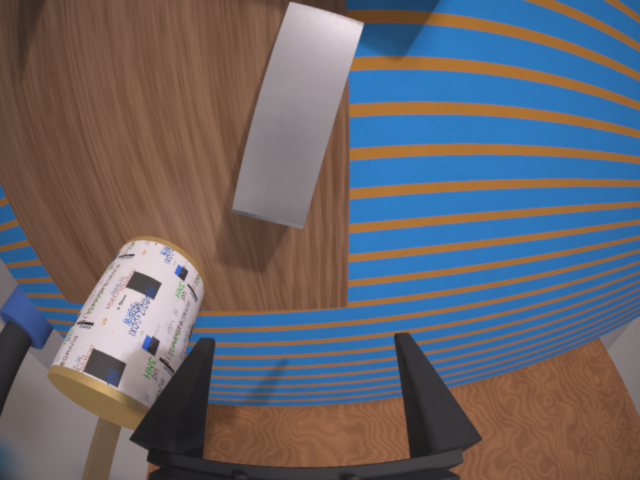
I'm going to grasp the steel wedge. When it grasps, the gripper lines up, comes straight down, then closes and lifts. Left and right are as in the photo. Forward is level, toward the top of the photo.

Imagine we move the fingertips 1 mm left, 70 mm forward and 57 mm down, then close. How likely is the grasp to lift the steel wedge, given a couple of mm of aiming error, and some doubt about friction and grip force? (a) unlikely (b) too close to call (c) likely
c
